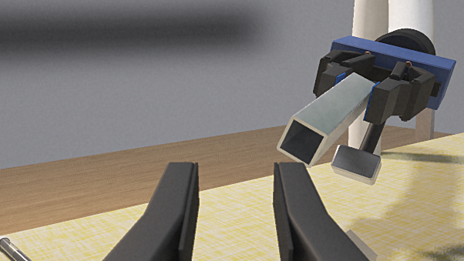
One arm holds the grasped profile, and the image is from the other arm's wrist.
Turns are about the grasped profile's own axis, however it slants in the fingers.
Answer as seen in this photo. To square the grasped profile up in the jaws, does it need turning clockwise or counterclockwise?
Counterclockwise
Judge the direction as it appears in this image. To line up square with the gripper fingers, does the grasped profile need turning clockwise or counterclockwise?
Counterclockwise
